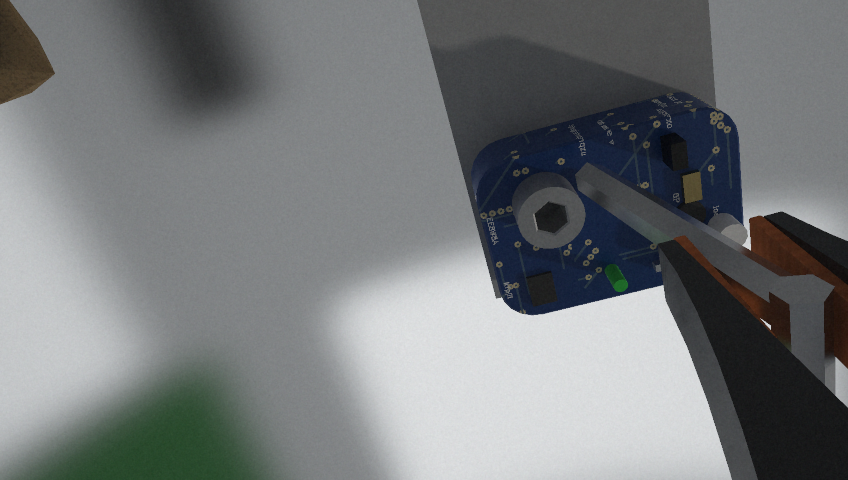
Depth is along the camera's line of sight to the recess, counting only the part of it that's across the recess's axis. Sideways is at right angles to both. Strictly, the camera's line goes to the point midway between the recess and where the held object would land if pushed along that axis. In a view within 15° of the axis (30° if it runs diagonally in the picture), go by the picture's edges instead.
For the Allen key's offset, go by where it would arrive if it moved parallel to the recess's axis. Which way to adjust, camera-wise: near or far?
Far.
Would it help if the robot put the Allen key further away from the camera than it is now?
Yes
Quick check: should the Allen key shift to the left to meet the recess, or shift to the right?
It should shift to the left.
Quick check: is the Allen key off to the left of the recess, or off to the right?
It's off to the right.
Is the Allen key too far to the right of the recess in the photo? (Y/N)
Y
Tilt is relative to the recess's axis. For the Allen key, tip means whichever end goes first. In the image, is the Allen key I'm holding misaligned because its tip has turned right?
No
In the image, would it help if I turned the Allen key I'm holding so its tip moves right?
Yes
